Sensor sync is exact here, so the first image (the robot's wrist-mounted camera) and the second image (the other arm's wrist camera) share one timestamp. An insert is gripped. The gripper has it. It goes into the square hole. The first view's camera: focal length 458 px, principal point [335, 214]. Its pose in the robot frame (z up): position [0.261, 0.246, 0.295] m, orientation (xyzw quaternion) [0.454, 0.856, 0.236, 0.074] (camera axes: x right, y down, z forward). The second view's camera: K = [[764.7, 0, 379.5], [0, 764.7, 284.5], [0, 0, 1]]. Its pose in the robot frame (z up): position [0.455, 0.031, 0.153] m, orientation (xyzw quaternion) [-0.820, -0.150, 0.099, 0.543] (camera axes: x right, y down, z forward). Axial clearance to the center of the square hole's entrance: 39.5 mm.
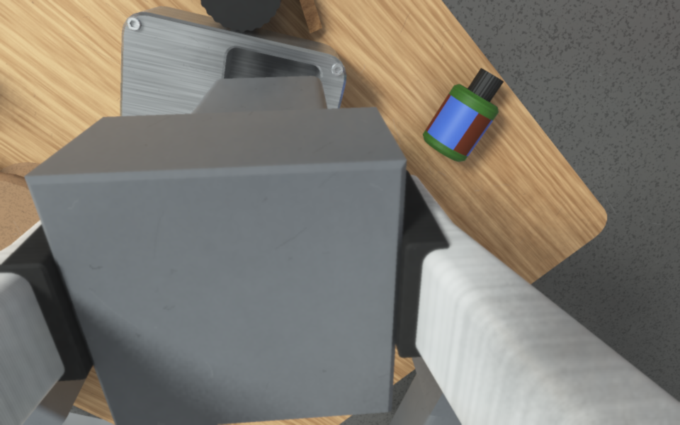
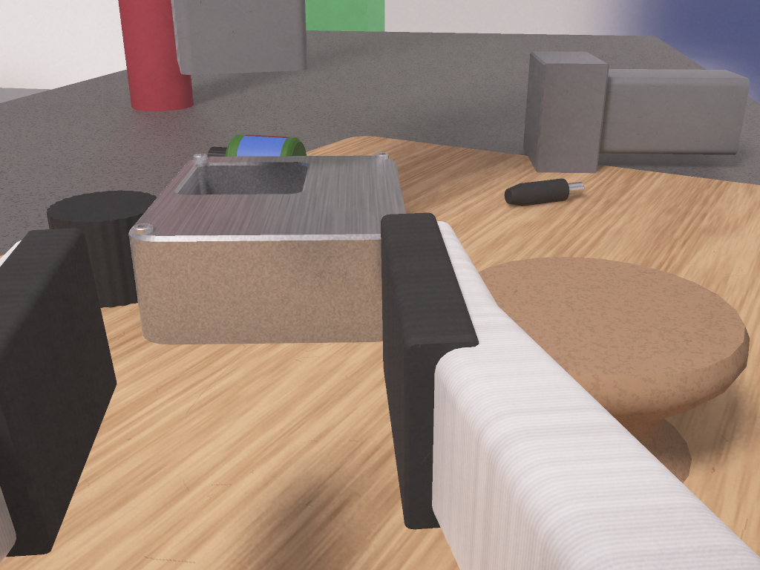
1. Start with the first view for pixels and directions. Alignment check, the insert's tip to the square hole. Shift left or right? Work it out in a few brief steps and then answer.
Tip at [271, 131], square hole at [268, 103]
Gap along the axis ≈ 39.5 mm
Pushed straight in, it lands at [274, 104]
Its miss has a component of 5.9 px right
Scale that way ≈ 2.16 px/mm
Offset = 5.9 / 2.16 = 2.7 mm
=> Left

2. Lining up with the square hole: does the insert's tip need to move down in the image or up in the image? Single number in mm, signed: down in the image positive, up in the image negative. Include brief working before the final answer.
Tip at [271, 131], square hole at [268, 103]
Gap along the axis ≈ 39.5 mm
Pushed straight in, it lands at [274, 104]
Its miss has a component of 1.5 px down in the image
Scale that way ≈ 2.14 px/mm
Offset = 1.5 / 2.14 = 0.7 mm
=> -0.7

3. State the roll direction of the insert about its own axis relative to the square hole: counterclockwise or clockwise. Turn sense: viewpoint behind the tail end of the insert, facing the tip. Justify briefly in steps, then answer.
Across its tip, its midline runs from [217, 133] to [323, 129]
Matched to the square hole, that would run from [217, 120] to [322, 141]
So it's rolled about 14° counterclockwise
=> Counterclockwise

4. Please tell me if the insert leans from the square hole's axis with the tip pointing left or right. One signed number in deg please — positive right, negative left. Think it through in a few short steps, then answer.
Tip at [271, 131]
50 mm back along its center line: [262, 183]
If it were straight, that would be at [265, 184]
The difference has a component of 2.5 px left
At about 3.41 px/mm, that's 2.5 / 3.41 = 0.7 mm
Its tail end leans asin(0.7 / 50) = 1° that way, so its tip points right
=> +1
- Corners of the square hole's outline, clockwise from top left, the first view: [227, 45], [322, 67], [304, 154], [216, 137]
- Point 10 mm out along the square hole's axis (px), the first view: [267, 109]
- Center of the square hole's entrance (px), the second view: [246, 177]
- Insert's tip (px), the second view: [240, 64]
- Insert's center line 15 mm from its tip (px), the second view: [236, 18]
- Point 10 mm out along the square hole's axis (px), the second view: [244, 149]
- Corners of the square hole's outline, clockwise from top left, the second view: [198, 163], [308, 162], [301, 193], [174, 194]
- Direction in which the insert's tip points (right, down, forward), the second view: [0.00, 0.91, 0.41]
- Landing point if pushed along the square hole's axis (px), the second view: [247, 175]

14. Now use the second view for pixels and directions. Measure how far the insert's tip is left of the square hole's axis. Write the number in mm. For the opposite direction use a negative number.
-0.5
